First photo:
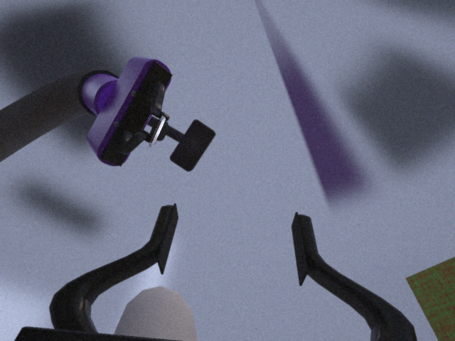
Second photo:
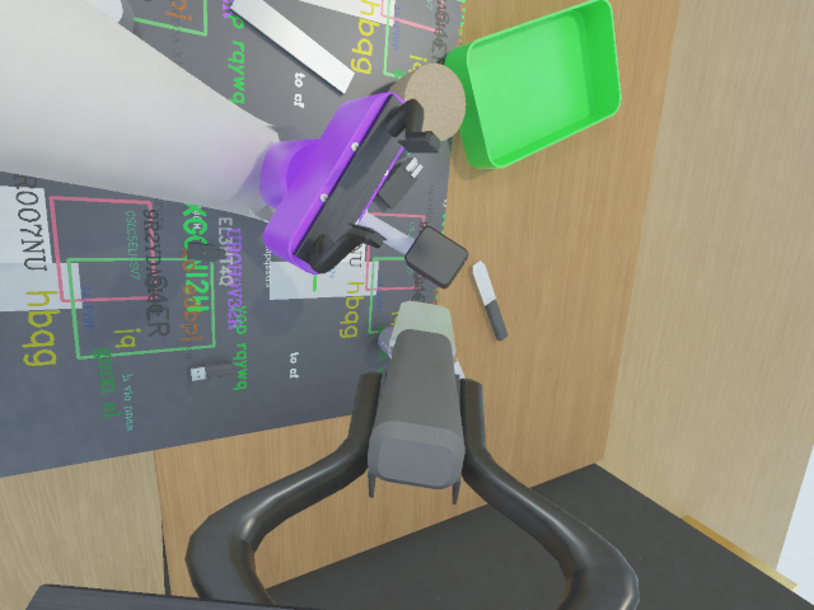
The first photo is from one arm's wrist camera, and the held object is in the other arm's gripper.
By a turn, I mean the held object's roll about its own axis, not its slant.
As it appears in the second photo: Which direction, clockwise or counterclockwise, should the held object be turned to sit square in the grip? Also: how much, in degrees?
counterclockwise, 5 degrees
